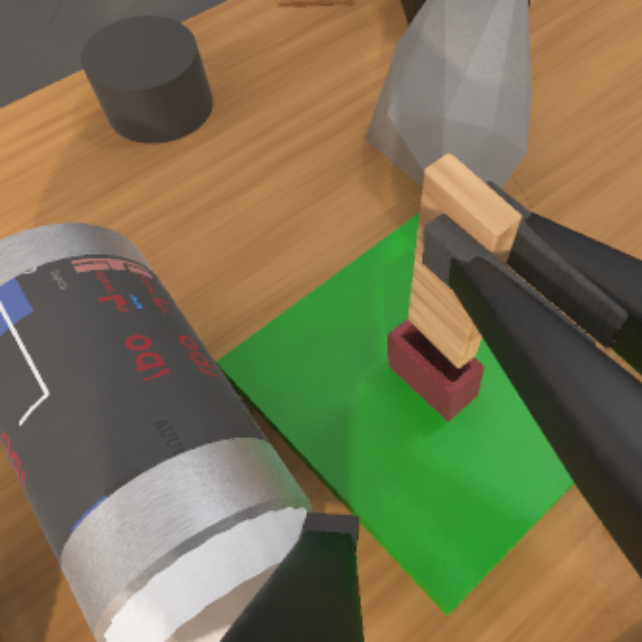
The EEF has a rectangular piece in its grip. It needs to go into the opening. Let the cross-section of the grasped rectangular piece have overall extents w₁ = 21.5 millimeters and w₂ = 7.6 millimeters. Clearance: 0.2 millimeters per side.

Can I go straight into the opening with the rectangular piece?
Not yet. Swing the rectangular piece's back end 3.0° to the left and 2.4° further from the camera, pivoting on its lower end. Move the rectangular piece 1.4 mm to the left. Then slide it straight in.
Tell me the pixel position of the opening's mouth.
(435, 349)
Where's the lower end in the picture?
(441, 335)
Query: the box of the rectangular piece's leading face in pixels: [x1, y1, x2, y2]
[406, 303, 477, 369]
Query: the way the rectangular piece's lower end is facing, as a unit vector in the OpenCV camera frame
[-0.08, 0.44, 0.90]
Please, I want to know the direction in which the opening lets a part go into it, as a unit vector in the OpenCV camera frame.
[-0.03, 0.48, 0.88]
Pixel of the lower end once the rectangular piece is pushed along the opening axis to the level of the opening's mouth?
(440, 349)
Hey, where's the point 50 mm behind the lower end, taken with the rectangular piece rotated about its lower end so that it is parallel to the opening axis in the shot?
(453, 218)
